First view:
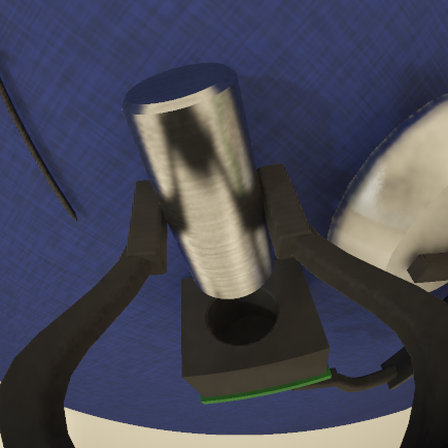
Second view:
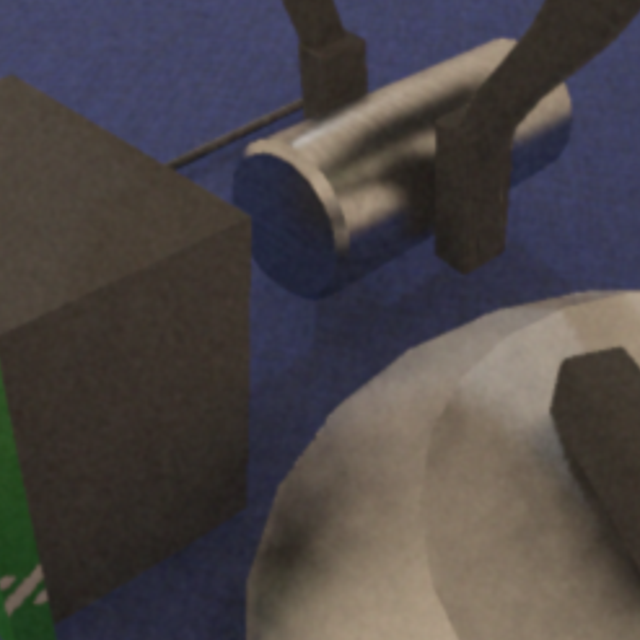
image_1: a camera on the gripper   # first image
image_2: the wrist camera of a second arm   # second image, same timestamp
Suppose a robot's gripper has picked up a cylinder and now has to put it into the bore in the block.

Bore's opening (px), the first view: (241, 313)
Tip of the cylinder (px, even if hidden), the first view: (233, 267)
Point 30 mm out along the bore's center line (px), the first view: (224, 266)
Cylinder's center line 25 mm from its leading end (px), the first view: (214, 209)
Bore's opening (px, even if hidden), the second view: (119, 282)
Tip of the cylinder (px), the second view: (281, 224)
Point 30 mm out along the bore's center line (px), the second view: (288, 201)
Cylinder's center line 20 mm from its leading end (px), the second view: (375, 177)
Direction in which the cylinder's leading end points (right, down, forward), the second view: [-0.82, 0.35, -0.45]
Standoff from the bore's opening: 27 mm
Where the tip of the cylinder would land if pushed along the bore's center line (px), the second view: (130, 299)
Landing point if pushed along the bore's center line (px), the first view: (247, 308)

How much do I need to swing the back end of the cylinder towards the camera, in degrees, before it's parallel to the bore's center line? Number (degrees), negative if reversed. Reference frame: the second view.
0

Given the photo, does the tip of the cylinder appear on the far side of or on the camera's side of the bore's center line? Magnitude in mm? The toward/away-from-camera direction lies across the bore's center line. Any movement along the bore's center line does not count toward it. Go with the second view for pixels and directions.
1 mm to the camera's side

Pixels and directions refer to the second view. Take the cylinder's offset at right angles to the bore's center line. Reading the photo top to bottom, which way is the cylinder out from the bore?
Toward the bottom

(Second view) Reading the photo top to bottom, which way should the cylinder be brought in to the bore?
Toward the top
